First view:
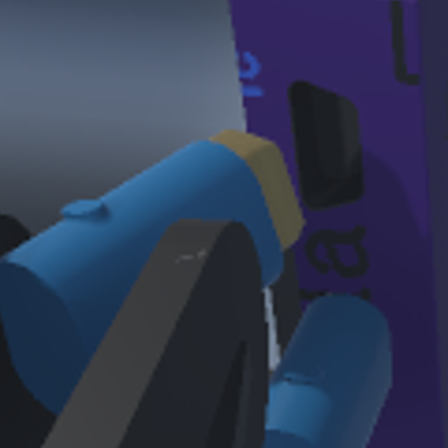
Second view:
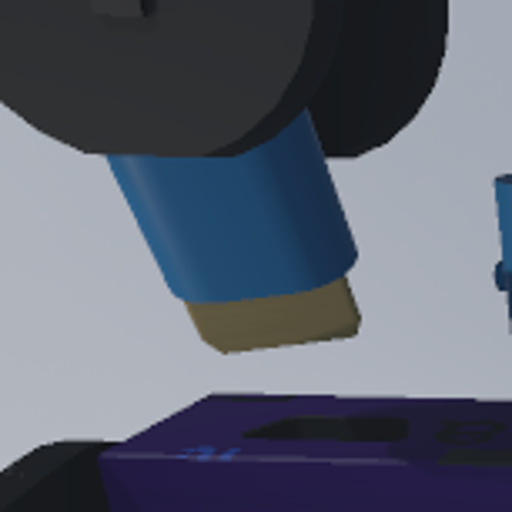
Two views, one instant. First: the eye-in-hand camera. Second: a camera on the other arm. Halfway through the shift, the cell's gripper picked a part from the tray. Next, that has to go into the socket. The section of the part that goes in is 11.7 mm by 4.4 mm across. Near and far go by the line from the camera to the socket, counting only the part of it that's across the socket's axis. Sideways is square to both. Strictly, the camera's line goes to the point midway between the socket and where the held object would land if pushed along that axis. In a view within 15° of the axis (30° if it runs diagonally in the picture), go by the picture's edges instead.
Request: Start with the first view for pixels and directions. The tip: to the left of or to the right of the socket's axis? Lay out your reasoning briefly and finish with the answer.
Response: Tip at (275, 185), socket at (327, 149)
Gap along the axis ≈ 8.6 mm
Pushed straight in, it lands at (304, 137)
Its miss has a component of 25.6 px to the left
Scale that way ≈ 11.38 px/mm
Offset = 25.6 / 11.38 = 2.2 mm
Answer: left
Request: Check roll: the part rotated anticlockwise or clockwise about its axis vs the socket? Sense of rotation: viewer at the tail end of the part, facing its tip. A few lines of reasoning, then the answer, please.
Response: Across its tip, its midline runs from (257, 132) to (292, 236)
Matched to the socket, that would run from (269, 134) to (281, 234)
So it's rolled about 14° anticlockwise
Answer: anticlockwise
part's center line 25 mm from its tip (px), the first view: (58, 333)
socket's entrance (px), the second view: (334, 428)
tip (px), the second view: (292, 332)
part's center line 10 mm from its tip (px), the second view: (244, 218)
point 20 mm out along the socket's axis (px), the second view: (291, 181)
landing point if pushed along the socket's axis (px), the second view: (311, 435)
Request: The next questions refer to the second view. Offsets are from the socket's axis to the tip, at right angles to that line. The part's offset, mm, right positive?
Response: -1.8 mm
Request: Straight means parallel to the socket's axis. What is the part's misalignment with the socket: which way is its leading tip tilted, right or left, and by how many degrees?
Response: Right, 10 degrees
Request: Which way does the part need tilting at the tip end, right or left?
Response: Left
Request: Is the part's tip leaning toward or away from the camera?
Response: It's leaning away from the camera.
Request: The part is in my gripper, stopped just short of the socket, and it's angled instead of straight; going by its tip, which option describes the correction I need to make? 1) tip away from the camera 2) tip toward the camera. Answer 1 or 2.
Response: 2
